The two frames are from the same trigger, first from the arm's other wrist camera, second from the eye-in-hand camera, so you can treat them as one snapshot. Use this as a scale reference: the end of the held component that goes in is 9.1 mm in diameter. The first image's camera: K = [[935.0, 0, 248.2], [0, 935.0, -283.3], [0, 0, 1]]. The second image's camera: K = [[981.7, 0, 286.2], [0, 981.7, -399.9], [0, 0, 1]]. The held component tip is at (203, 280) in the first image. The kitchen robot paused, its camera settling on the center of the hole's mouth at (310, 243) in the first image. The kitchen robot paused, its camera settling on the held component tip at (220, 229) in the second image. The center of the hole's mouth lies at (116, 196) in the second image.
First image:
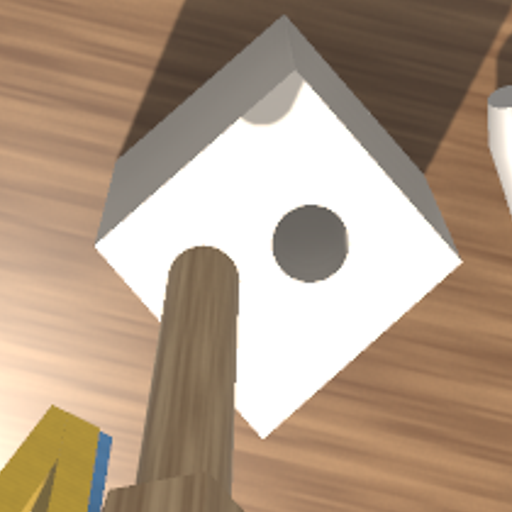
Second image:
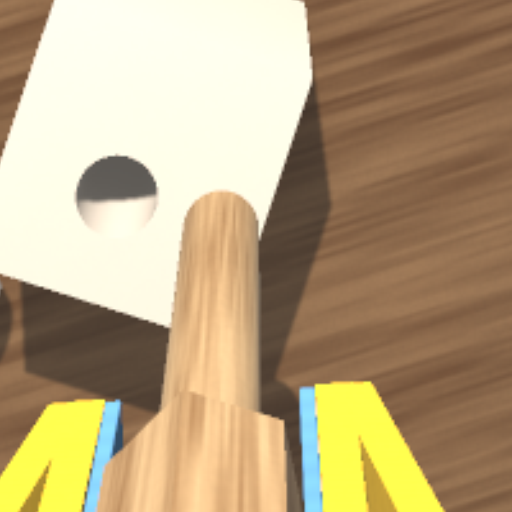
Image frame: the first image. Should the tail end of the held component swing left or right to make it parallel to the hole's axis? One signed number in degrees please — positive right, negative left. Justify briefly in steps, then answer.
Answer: Leading end at (203, 280)
30 mm back along its center line: (183, 483)
If it were straight, that would be at (195, 470)
The difference has a component of 12.7 px left
At about 10.62 px/mm, that's 12.7 / 10.62 = 1.2 mm
Its tail end leans asin(1.2 / 30) = 2° that way, so its leading end points right
=> 2

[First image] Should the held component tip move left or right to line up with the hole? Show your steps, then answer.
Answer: Leading end at (203, 280), hole at (310, 243)
Gap along the axis ≈ 14.6 mm
Pushed straight in, it lands at (206, 219)
Its miss has a component of 103.0 px left
Scale that way ≈ 7.03 px/mm
Offset = 103.0 / 7.03 = 14.7 mm
=> right

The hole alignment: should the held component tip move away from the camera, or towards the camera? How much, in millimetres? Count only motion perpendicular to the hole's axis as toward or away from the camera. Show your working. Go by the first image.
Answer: The first image: leading end at (203, 280), hole at (310, 243)
The second image: leading end at (220, 229), hole at (116, 196)
Let g be the gap along the axis, d the offset away from the first image's camera, and s the offset to the right in the first image
s ≈ -14.6 mm
In the first image it looks 2.0 mm out along the axis: 0.49 g + 0.87 d + 0.09 s = 2.0
In the second image it looks 0.9 mm out along the axis: 0.52 g - 0.57 d + 0.64 s = 0.9
Solving: g = 14.8 mm, d = -4.5 mm
=> 4.5 mm away

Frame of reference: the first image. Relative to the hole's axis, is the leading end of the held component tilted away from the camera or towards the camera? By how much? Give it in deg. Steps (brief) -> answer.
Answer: Leading end at (203, 280)
30 mm back along its center line: (183, 483)
If it were straight, that would be at (195, 470)
The difference has a component of 13.1 px away from the camera
At about 10.64 px/mm, that's 13.1 / 10.64 = 1.2 mm
Its tail end leans asin(1.2 / 30) = 2° that way, so its leading end points towards the camera
=> 2° towards
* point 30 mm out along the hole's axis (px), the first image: (335, 394)
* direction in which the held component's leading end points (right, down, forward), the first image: [0.01, -0.04, 1.00]
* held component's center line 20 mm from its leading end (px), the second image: (214, 344)
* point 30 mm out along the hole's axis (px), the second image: (73, 369)
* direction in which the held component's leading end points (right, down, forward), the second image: [-0.03, 0.06, 1.00]
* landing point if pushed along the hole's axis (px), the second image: (225, 161)
